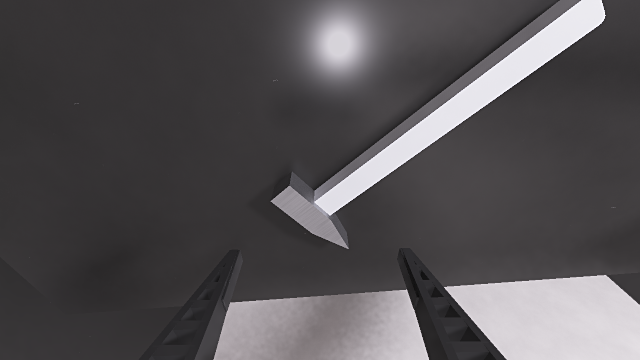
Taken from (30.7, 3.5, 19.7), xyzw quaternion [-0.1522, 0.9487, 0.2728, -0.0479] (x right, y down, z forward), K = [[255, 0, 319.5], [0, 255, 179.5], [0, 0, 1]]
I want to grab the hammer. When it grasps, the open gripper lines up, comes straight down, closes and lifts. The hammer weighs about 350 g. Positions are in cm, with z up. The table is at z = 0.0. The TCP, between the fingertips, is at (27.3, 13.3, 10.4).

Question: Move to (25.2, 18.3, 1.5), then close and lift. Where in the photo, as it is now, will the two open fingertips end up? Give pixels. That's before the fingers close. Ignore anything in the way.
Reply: (280, 219) and (368, 218)

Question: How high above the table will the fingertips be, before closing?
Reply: 1.5 cm

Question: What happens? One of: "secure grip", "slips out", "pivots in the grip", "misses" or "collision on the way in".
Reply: secure grip
